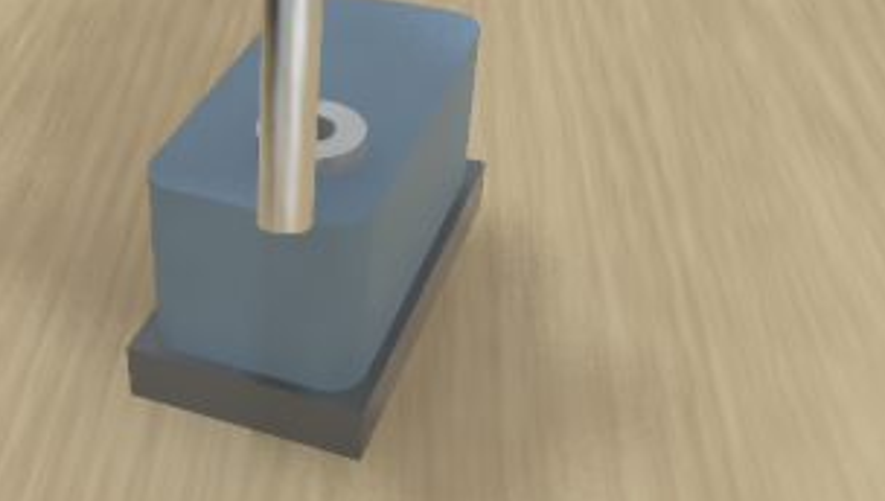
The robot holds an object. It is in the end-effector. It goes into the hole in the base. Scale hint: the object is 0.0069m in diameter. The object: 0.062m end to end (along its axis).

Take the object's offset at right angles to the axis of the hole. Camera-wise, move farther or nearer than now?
Farther
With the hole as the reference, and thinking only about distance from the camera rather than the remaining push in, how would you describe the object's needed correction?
Further from the camera
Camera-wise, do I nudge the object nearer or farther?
farther
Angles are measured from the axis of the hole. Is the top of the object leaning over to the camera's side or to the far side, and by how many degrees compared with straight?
To the far side, 14 degrees.
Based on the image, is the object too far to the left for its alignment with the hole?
Yes
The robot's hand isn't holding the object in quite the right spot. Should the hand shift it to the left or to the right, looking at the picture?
It should shift it to the right.
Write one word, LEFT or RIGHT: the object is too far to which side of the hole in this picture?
LEFT
